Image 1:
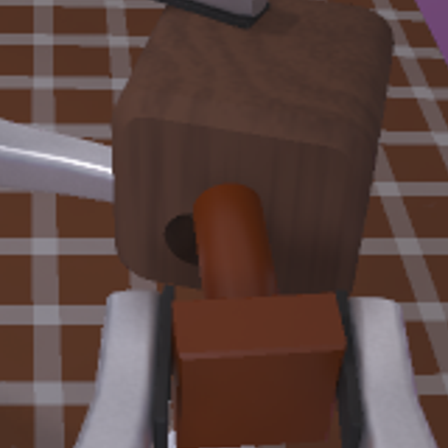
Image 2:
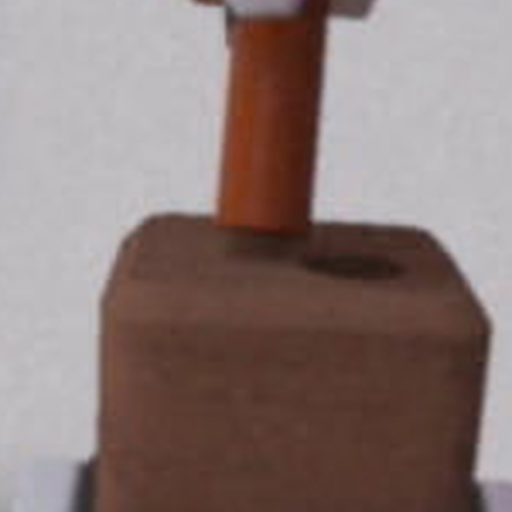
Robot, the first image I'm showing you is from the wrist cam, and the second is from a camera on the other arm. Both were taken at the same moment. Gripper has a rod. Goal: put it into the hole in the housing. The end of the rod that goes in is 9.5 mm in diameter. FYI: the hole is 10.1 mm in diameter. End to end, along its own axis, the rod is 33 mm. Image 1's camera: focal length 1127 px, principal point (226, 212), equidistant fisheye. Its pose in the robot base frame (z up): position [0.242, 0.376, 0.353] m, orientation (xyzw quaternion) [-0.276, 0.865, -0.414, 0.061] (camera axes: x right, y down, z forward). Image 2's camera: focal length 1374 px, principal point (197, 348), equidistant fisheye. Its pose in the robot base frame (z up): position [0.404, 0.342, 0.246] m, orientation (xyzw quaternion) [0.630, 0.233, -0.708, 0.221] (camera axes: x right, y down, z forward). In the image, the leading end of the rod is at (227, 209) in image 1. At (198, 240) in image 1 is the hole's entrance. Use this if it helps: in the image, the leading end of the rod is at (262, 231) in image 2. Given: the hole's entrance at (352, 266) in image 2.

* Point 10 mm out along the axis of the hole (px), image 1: (181, 288)
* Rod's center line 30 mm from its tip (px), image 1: (255, 384)
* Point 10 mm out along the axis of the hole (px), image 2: (360, 161)
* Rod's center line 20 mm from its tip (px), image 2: (280, 29)
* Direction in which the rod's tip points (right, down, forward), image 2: [-0.09, 1.00, -0.01]
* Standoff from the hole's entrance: 2 mm
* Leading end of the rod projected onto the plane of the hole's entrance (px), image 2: (261, 251)
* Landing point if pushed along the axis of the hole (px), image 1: (230, 200)
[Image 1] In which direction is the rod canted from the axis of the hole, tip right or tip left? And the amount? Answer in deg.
Left, 19°
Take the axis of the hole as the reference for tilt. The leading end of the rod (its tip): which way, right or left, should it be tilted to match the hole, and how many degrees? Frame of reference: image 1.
Right, 19°
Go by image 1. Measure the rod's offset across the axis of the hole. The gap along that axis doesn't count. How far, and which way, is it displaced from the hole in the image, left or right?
2 mm right
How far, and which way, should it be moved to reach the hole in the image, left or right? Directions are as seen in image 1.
2 mm left
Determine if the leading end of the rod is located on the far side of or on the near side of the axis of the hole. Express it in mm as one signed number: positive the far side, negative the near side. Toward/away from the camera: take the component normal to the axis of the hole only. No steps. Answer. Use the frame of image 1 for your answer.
-9
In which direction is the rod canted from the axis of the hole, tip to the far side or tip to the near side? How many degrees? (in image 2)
Near side, 19°
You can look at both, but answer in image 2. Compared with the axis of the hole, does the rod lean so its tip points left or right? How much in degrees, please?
Left, 1°
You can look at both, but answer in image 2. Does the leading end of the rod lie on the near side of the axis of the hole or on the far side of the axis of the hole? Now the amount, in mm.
Far side, 4 mm
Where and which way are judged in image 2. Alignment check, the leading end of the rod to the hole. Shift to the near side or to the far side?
Near side
